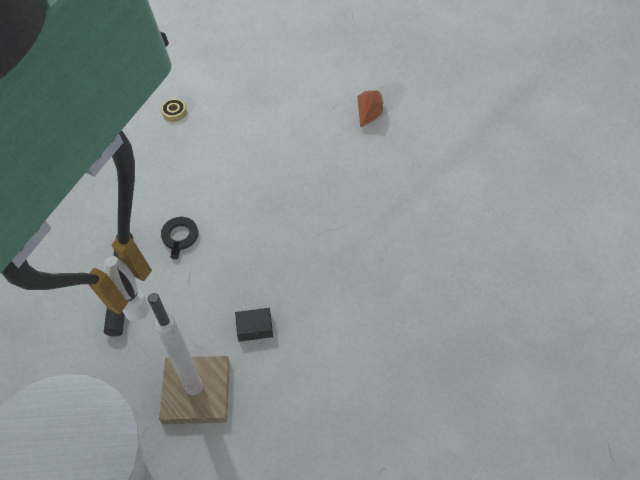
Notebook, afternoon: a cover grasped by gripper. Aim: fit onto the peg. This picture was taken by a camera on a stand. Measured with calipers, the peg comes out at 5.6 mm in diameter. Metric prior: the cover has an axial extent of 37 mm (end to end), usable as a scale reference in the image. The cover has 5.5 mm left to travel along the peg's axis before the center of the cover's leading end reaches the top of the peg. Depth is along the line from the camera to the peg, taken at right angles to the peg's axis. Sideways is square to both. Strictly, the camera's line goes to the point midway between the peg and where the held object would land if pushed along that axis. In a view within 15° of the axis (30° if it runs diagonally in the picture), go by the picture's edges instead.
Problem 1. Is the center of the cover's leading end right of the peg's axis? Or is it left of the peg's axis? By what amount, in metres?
0.009 m left
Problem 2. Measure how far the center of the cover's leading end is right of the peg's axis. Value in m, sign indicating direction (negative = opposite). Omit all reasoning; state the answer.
-0.009
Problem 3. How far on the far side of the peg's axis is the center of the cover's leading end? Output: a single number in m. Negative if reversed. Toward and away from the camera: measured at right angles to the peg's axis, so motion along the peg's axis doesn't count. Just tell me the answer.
-0.006
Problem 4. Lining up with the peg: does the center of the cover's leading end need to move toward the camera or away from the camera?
away
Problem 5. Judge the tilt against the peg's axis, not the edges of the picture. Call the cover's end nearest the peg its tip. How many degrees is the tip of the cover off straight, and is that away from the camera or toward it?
9°, toward the camera
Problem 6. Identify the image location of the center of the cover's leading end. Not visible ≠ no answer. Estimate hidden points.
(137, 310)
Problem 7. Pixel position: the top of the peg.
(153, 297)
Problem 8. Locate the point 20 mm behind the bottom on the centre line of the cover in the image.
(123, 285)
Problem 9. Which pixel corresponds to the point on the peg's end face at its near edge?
(155, 301)
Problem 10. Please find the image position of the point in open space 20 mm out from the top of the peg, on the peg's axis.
(143, 277)
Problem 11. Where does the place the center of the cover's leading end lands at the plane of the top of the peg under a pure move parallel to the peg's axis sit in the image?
(140, 316)
